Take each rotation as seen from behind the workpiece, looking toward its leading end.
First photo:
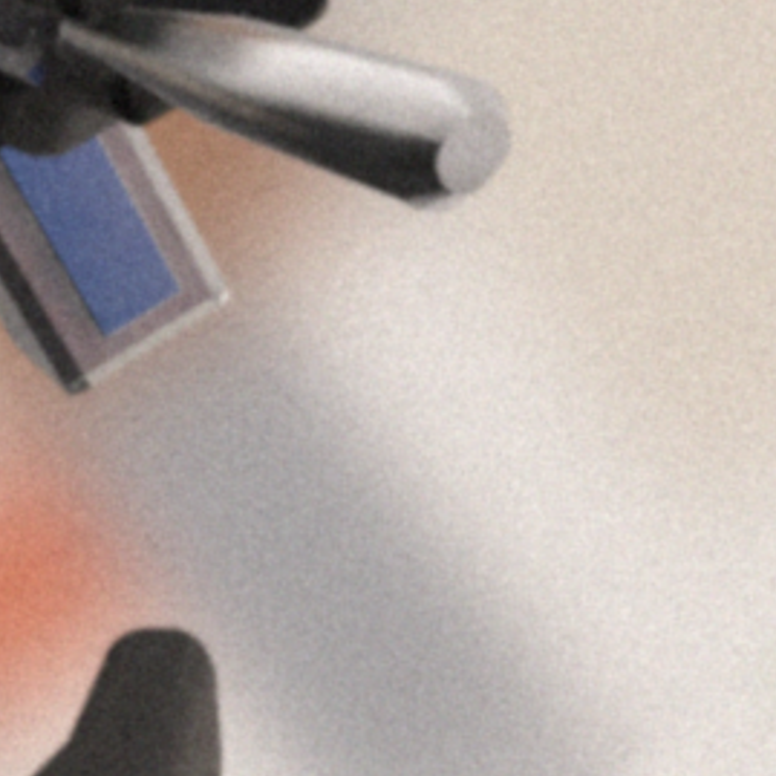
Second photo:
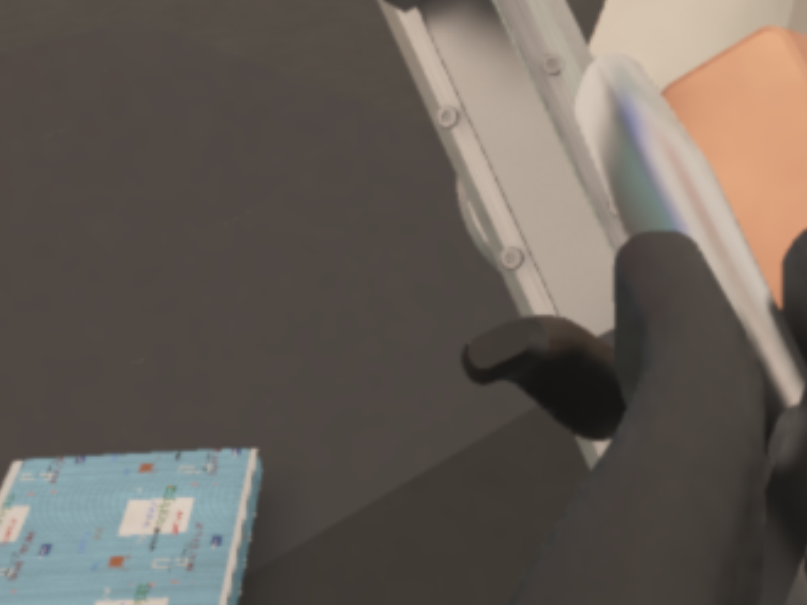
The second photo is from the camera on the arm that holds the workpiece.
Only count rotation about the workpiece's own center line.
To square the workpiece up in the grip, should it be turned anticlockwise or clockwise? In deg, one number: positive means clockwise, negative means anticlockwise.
-20.0
